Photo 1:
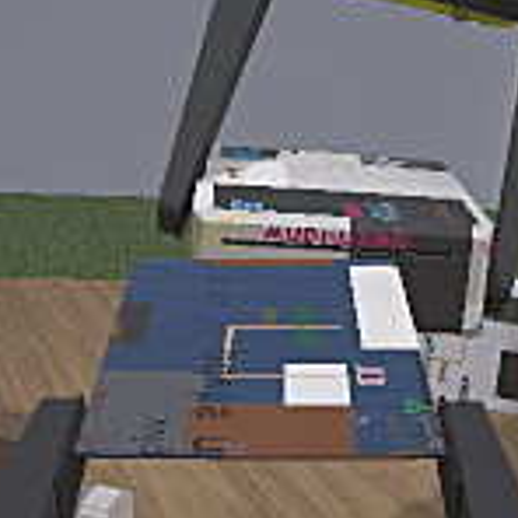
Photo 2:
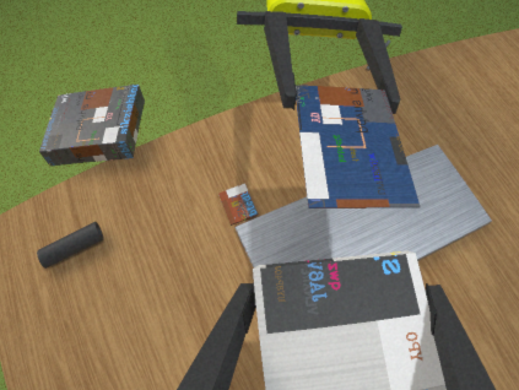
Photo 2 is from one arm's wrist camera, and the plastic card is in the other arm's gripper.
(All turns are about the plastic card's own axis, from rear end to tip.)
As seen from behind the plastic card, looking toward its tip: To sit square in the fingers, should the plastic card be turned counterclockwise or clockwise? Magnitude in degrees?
0.0 degrees
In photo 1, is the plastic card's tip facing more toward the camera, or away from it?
away
